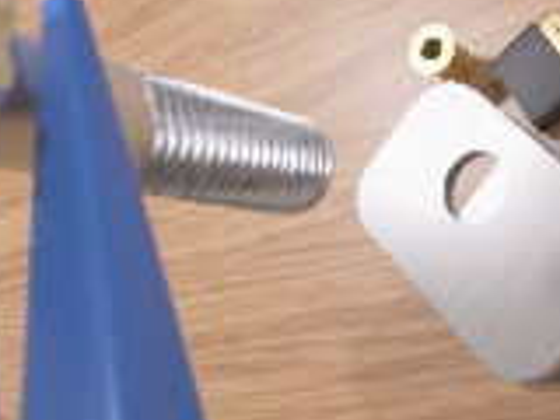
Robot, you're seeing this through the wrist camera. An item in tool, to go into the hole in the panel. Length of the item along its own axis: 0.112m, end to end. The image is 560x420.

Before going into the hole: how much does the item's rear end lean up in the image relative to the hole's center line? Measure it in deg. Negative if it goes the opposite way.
-3
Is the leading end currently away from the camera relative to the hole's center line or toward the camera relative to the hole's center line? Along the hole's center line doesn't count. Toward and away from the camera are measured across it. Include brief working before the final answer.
Leading end at [295, 168], hole at [474, 186]
Gap along the axis ≈ 76.2 mm
Pushed straight in, it lands at [464, 230]
Its miss has a component of 7.8 px toward the camera
Scale that way ≈ 3.14 px/mm
Offset = 7.8 / 3.14 = 2.5 mm
Answer: Toward
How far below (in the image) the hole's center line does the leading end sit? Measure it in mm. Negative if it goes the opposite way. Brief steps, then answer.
Leading end at [295, 168], hole at [474, 186]
Gap along the axis ≈ 76.2 mm
Pushed straight in, it lands at [464, 230]
Its miss has a component of 43.6 px down in the image
Scale that way ≈ 3.8 px/mm
Offset = 43.6 / 3.8 = 11.5 mm
Answer: +11.5
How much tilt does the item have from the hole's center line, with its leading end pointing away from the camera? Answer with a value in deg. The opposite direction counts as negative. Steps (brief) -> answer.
Leading end at [295, 168]
50 mm back along its center line: [128, 129]
If it were straight, that would be at [107, 97]
The difference has a component of 28.6 px toward the camera
At about 3.73 px/mm, that's 28.6 / 3.73 = 7.7 mm
Its rear end leans asin(7.7 / 50) = 9° that way, so its leading end points away from the camera
Answer: +9
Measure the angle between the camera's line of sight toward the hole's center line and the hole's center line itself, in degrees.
29°
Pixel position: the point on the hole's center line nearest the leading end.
[308, 111]
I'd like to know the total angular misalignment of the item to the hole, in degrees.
9°
